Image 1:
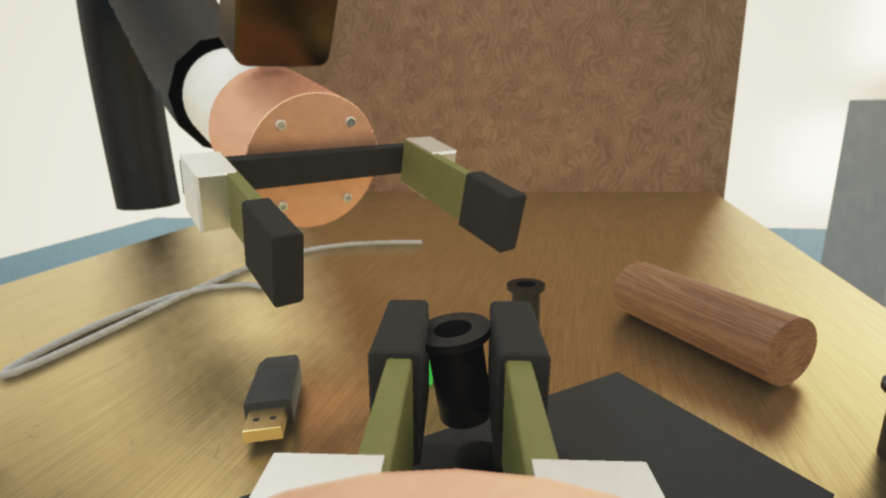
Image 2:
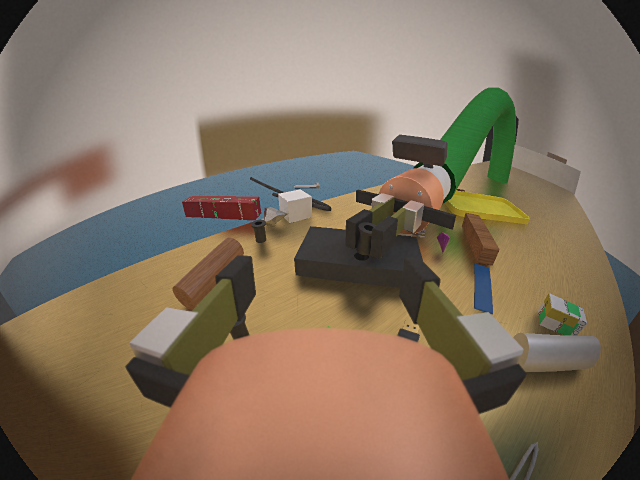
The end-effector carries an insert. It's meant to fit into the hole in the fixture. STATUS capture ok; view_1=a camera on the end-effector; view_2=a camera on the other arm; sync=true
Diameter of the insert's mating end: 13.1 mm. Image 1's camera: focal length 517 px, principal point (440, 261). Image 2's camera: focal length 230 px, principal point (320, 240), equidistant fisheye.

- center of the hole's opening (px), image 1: (481, 458)
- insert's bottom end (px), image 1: (465, 412)
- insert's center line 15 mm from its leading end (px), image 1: (457, 358)
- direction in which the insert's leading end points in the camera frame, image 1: [0.15, 0.94, 0.30]
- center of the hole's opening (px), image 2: (361, 256)
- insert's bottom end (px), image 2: (363, 250)
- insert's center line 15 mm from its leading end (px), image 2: (367, 236)
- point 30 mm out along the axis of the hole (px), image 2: (364, 227)
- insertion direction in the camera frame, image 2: [0.01, 0.85, 0.52]
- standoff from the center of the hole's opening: 10.0 mm
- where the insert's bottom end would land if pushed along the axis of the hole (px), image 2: (362, 259)
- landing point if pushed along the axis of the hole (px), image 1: (466, 447)
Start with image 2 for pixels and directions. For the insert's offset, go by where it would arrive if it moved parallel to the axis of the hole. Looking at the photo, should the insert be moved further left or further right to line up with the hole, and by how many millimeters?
Further left, 1.2 mm
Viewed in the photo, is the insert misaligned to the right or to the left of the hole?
Right
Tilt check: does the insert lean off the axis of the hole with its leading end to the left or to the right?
left
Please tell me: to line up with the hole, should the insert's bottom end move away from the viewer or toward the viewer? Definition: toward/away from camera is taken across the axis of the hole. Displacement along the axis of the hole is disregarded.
away
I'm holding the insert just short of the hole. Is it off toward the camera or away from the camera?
It's off toward the camera.
